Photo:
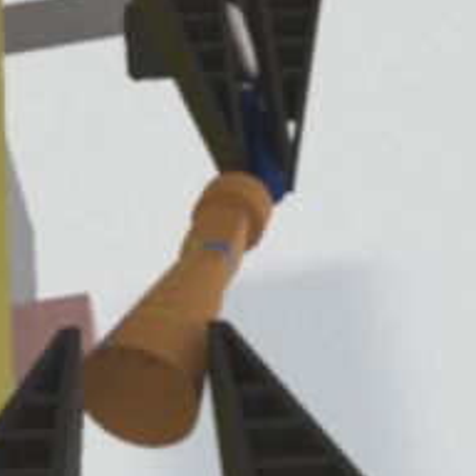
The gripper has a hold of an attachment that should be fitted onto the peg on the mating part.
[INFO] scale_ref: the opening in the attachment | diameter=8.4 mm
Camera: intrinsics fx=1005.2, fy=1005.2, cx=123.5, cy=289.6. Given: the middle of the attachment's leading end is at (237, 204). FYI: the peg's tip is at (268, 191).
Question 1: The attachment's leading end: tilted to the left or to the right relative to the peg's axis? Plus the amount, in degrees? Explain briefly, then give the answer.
Leading end at (237, 204)
50 mm back along its center line: (165, 341)
If it were straight, that would be at (267, 346)
The difference has a component of 97.9 px to the left
At about 5.73 px/mm, that's 97.9 / 5.73 = 17.1 mm
Its tail end leans asin(17.1 / 50) = 20° that way, so its leading end points to the right
So: 20° right
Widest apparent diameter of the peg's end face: 38 px
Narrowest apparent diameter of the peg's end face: 32 px
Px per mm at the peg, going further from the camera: 4.0
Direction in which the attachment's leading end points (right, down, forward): [0.34, -0.55, 0.76]
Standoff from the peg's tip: 3.8 mm
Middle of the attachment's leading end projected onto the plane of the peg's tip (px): (235, 195)
